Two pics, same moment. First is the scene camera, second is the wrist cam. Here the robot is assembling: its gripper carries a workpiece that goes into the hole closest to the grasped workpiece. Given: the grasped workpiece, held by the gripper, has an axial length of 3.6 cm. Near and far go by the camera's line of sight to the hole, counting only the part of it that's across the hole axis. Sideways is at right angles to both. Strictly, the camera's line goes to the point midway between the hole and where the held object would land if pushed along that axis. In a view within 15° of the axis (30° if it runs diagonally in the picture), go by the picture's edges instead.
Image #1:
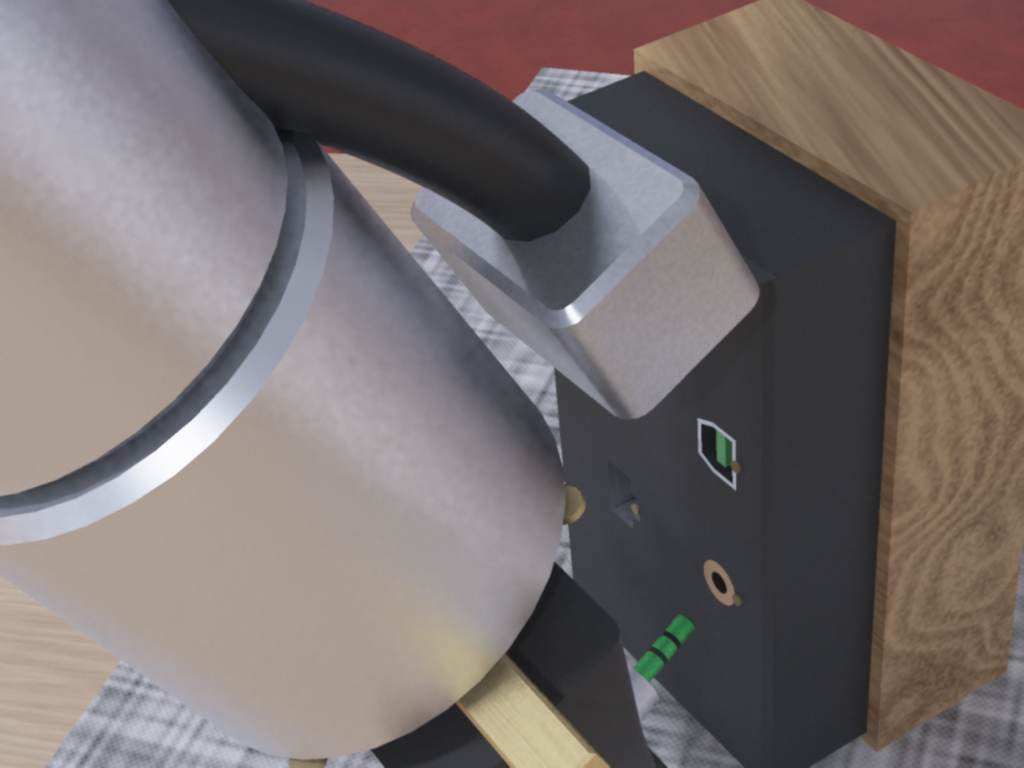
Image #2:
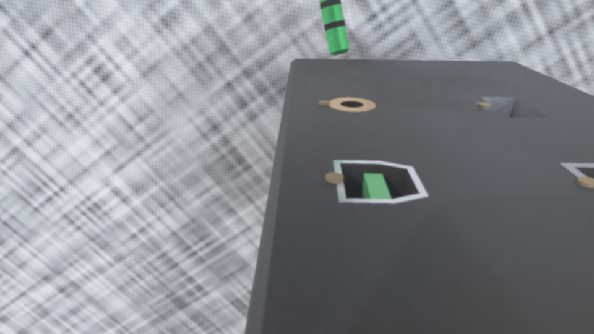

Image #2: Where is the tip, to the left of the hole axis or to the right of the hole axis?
Left
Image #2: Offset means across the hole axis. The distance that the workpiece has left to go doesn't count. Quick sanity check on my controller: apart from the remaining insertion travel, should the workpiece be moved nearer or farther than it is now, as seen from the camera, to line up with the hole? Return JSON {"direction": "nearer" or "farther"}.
{"direction": "nearer"}
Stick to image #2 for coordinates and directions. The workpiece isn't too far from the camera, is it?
Yes, it is.
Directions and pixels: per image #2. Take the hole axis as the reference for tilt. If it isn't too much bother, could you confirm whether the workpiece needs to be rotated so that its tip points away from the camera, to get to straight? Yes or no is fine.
Yes
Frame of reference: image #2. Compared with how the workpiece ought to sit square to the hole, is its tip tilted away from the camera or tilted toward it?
Toward it
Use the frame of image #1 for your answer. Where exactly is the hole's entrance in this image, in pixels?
(719, 582)
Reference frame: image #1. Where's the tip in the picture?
(688, 620)
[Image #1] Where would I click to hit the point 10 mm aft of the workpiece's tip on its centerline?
(650, 664)
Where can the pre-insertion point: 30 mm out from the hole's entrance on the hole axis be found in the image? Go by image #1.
(570, 664)
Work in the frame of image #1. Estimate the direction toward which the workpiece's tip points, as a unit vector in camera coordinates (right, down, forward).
[0.64, -0.66, 0.38]
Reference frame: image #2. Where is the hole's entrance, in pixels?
(351, 104)
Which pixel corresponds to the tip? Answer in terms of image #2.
(340, 53)
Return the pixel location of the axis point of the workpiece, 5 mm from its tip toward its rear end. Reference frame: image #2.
(334, 24)
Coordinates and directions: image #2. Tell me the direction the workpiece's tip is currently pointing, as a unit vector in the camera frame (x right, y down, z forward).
[0.22, 0.96, 0.19]
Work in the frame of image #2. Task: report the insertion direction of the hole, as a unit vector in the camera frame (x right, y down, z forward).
[-0.01, 0.90, 0.44]
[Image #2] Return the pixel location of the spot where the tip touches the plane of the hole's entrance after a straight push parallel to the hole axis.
(337, 101)
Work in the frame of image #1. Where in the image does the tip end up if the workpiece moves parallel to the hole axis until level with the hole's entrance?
(728, 597)
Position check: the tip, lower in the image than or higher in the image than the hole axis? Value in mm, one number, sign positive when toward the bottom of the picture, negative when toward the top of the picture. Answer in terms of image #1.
2.9
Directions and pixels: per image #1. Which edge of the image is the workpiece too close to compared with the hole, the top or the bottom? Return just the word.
bottom
